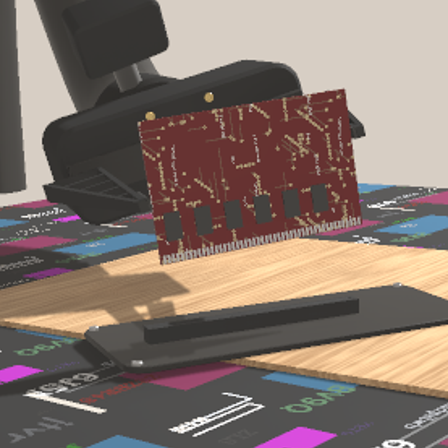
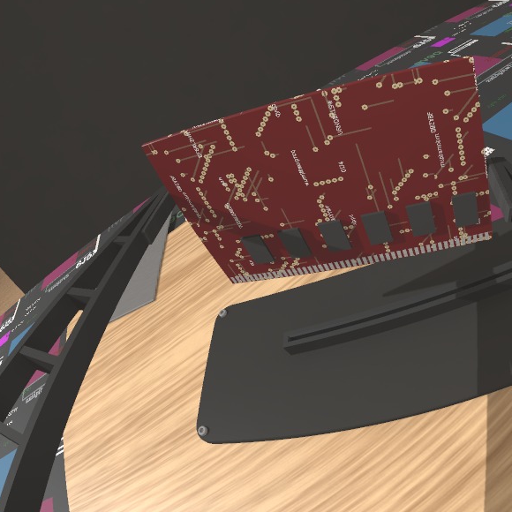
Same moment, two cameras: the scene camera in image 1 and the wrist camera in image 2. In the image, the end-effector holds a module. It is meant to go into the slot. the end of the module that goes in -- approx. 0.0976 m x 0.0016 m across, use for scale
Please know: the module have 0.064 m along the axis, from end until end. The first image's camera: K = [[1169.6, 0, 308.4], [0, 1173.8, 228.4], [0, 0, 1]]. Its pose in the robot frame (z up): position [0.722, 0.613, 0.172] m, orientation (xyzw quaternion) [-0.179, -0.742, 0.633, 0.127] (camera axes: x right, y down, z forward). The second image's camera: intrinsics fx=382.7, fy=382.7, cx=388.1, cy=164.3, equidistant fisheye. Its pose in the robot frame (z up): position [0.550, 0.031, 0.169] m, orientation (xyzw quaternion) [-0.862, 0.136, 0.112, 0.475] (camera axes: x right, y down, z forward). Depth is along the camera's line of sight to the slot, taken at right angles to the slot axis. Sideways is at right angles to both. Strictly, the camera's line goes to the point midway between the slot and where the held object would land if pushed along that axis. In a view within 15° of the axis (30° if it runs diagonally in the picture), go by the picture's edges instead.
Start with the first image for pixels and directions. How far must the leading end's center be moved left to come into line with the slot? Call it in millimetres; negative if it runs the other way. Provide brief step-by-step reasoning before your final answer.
Leading end at (264, 244), slot at (254, 311)
Gap along the axis ≈ 31.0 mm
Pushed straight in, it lands at (267, 310)
Its miss has a component of 12.7 px right
Scale that way ≈ 2.17 px/mm
Offset = 12.7 / 2.17 = 5.9 mm
Answer: 5.9
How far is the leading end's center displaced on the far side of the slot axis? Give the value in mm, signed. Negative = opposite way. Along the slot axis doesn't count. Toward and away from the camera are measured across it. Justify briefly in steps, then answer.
The first image: leading end at (264, 244), slot at (254, 311)
The second image: leading end at (353, 265), slot at (397, 309)
Let g be the gap along the axis, d the offset away from the first image's camera, and s the offset to the right in the first image
s ≈ 5.9 mm
In the first image it looks 30.6 mm out along the axis: 0.97 g + 0.23 d = 30.6
In the second image it looks 20.9 mm out along the axis: 0.62 g - 0.62 d + 0.48 s = 20.9
Solving: g = 31.1 mm, d = 1.9 mm
Answer: 1.9
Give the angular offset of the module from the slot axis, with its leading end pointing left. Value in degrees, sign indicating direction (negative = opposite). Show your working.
Leading end at (264, 244)
50 mm back along its center line: (248, 136)
If it were straight, that would be at (259, 134)
The difference has a component of 11.0 px left
At about 2.22 px/mm, that's 11.0 / 2.22 = 5.0 mm
Its upper end leans asin(5.0 / 50) = 6° that way, so its leading end points right
Answer: -6
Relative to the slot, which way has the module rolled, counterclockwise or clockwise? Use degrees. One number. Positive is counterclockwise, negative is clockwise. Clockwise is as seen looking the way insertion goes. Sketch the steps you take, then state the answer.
Across its leading end, its midline runs from (166, 264) to (357, 225)
Matched to the slot, that would run from (169, 265) to (353, 224)
So it's rolled about 6° clockwise
Answer: -6
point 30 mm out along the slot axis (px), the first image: (251, 247)
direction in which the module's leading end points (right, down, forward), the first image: [0.14, 0.97, 0.18]
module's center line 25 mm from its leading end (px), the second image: (330, 213)
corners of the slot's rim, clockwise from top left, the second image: (293, 335), (507, 268), (509, 271), (293, 339)
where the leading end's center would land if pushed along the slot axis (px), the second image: (382, 312)
